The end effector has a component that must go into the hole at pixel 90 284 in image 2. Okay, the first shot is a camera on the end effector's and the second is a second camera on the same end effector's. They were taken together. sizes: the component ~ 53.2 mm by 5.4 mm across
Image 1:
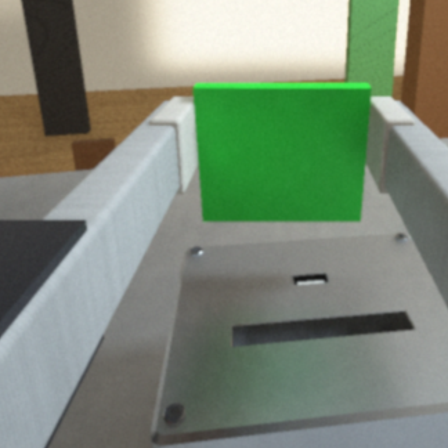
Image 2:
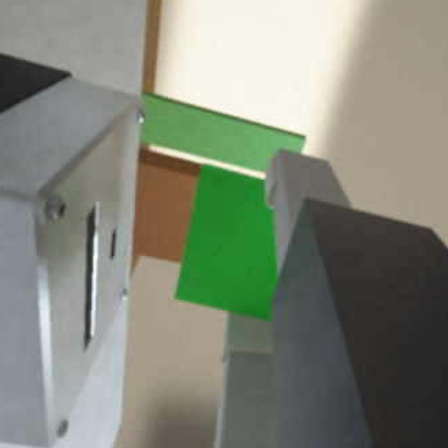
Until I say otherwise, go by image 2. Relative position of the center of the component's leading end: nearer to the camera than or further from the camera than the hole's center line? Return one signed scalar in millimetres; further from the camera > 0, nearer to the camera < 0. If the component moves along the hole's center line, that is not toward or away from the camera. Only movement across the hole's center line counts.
11.9

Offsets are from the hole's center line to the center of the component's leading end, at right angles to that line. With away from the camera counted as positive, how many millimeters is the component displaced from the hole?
11.9 mm

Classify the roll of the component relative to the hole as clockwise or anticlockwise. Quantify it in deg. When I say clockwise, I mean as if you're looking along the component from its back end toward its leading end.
Clockwise, 7°

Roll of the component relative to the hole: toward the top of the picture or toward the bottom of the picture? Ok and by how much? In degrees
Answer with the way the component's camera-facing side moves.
Up, 7°

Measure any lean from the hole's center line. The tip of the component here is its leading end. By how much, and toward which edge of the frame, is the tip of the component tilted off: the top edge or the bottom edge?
2° toward the top edge

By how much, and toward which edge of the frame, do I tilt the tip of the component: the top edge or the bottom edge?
2° toward the bottom edge

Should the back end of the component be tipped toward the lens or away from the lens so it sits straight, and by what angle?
Away from the lens, 3°
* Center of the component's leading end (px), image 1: [281, 217]
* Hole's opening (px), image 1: [323, 327]
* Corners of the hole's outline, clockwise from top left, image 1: [232, 325], [405, 310], [415, 328], [232, 346]
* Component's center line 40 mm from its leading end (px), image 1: [282, 107]
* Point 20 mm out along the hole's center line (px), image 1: [325, 272]
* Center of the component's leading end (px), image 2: [187, 234]
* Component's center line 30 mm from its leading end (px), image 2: [269, 255]
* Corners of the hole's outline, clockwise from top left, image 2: [97, 202], [92, 335], [84, 352], [87, 216]
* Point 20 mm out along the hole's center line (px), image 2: [155, 297]
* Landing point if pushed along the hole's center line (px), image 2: [116, 218]
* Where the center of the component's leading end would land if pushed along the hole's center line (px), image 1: [281, 278]
